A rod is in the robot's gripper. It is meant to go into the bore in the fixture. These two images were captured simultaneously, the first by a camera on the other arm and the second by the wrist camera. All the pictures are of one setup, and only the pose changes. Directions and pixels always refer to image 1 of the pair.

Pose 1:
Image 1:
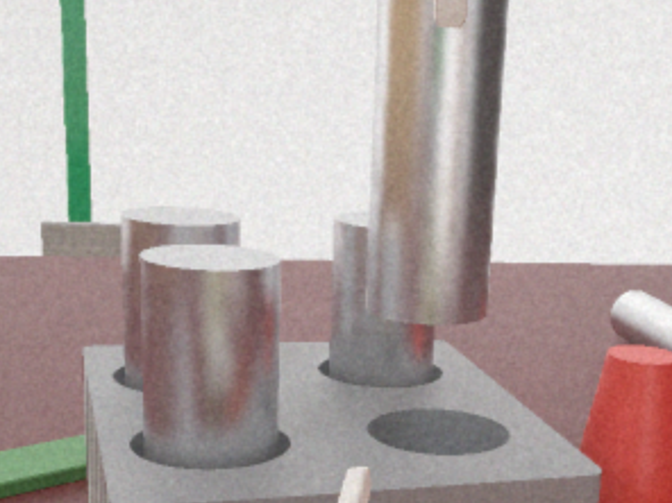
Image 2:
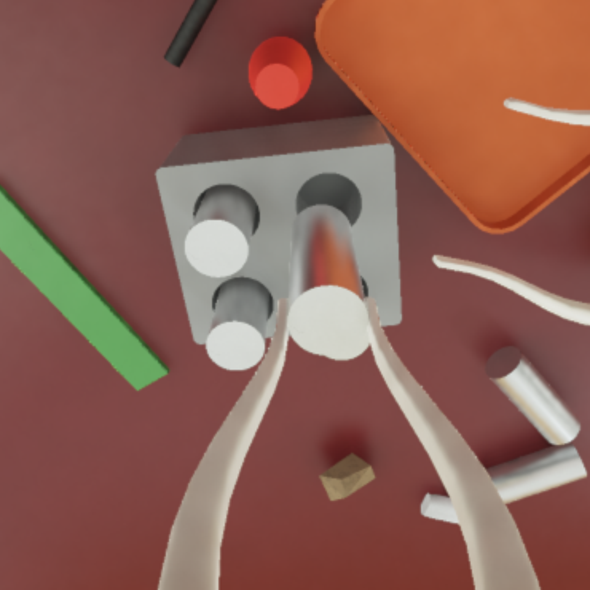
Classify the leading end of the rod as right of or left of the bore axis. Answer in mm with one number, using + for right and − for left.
-3.9
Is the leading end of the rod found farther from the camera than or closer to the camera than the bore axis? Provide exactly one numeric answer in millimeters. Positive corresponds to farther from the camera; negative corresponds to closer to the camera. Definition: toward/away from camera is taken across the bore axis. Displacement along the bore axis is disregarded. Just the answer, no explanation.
3.3
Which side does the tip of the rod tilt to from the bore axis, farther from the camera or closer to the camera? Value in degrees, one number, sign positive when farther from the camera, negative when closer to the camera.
0
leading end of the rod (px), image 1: (426, 310)
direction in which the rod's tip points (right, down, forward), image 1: [-0.09, 0.95, 0.30]
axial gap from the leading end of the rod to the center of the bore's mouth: 24.1 mm

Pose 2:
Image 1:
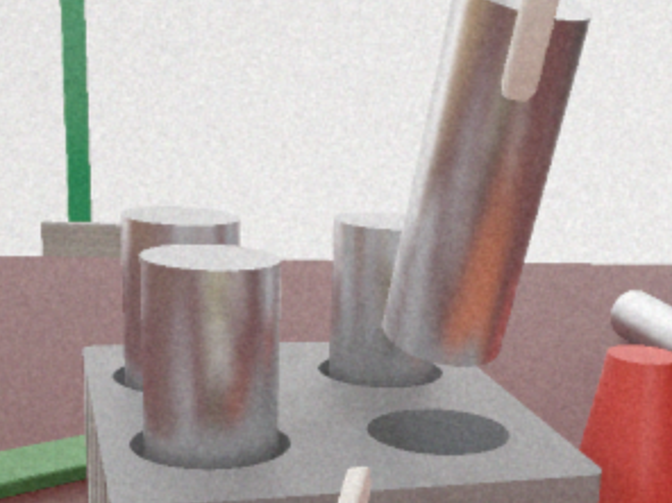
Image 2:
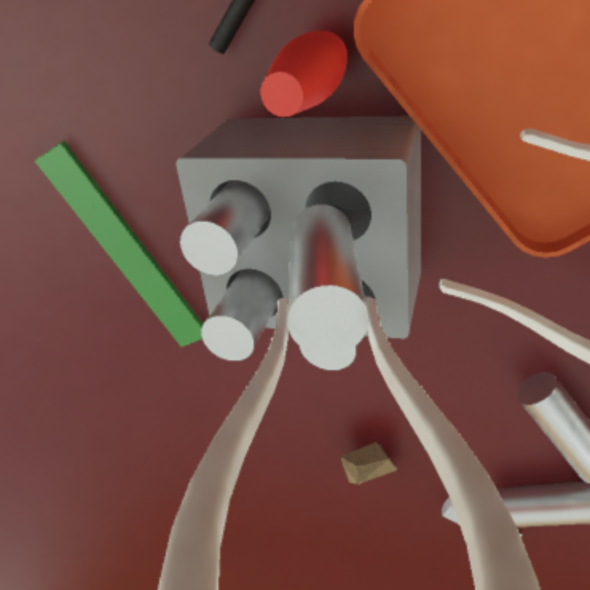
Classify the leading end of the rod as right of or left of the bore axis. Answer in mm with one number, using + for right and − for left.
-0.5
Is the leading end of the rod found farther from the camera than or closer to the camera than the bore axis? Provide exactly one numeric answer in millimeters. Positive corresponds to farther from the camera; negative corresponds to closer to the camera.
2.5
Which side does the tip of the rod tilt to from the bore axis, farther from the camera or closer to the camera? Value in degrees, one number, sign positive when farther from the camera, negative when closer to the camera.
14
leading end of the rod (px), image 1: (442, 335)
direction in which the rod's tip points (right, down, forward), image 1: [-0.26, 0.83, 0.50]
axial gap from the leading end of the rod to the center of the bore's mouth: 19.4 mm
